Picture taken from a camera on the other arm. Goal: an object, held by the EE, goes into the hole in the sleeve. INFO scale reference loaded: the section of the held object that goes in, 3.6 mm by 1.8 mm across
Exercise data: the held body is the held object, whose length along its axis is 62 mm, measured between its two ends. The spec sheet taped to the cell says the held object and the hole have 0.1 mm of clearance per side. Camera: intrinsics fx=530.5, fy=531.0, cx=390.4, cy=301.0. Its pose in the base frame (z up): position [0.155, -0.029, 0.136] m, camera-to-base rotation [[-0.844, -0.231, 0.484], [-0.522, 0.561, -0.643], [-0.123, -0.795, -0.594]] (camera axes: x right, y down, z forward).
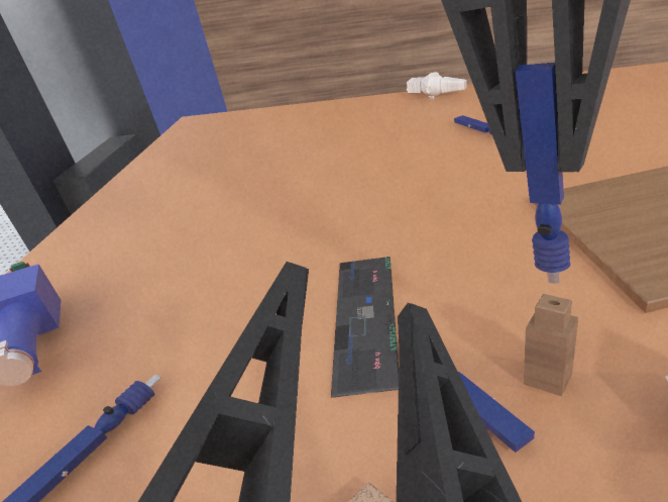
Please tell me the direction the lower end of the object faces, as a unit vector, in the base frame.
[-0.08, -0.14, -0.99]
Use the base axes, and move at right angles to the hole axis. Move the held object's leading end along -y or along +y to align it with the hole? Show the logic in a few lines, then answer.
Move right ≈ 0.4 mm, along [-0.96, -0.27, 0.00]
Move farther from the camera ≈ 1.8 mm, along [0.27, -0.96, 0.00]
y: 0.4 × -0.27 + 1.8 × -0.96 = -1.8 mm
Answer: -y
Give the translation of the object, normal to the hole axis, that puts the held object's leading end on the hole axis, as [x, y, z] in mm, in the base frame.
[0.1, -1.8, 0.0]
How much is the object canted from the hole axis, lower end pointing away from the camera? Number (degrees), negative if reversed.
+7
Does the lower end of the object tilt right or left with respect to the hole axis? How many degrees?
Right, 6°
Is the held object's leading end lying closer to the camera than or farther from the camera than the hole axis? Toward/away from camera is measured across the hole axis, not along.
Closer
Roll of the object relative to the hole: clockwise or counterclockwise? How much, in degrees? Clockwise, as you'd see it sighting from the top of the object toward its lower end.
Can't tell exactly from this view: somewhere between 26° clockwise and 7° counterclockwise. I'd look again from closer, or from another side.
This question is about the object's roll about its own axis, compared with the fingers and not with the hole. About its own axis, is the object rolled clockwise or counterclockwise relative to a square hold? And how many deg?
Unclear from this view: somewhere between 18° clockwise and 16° counterclockwise. I'd look again from closer, or from another side.
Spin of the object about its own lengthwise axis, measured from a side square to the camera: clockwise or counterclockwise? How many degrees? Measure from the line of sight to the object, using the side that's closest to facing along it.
Hard to tell from this view: probably between 46° clockwise and 12° clockwise. A closer look or another angle would help.
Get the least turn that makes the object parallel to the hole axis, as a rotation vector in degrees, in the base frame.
[8, -4, 0]
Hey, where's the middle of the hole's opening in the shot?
[553, 302]
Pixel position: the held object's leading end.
[553, 281]
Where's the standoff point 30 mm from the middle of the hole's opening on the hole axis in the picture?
[560, 214]
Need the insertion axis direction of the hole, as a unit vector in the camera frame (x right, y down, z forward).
[0.12, 0.80, 0.59]
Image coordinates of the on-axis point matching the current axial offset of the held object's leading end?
[555, 278]
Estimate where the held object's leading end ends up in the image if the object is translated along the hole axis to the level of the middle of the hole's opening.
[552, 306]
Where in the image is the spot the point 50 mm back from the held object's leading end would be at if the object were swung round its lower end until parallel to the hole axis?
[566, 108]
